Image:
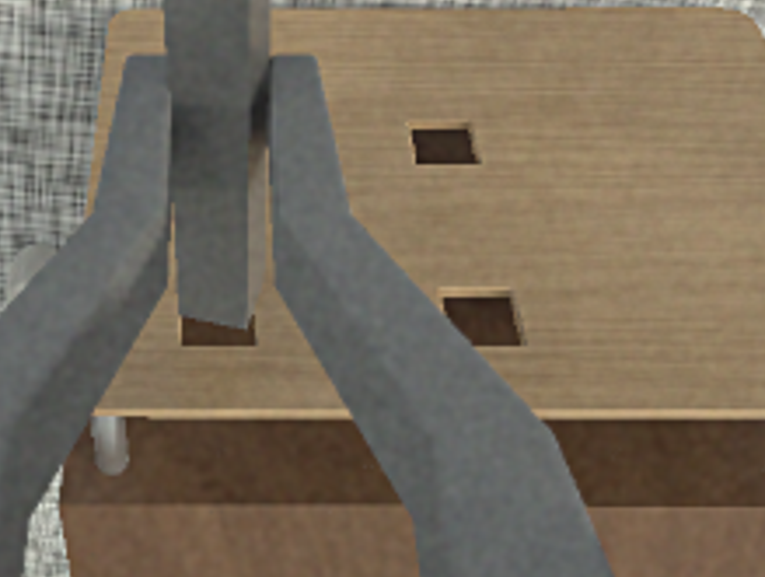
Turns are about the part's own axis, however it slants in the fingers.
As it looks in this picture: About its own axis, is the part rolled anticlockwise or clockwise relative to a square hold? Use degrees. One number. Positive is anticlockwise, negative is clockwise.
-16
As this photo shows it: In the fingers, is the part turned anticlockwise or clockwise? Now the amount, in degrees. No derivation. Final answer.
clockwise, 16°
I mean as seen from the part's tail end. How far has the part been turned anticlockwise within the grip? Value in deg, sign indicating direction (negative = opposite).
-16
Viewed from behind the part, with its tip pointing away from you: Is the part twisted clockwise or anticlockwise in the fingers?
clockwise
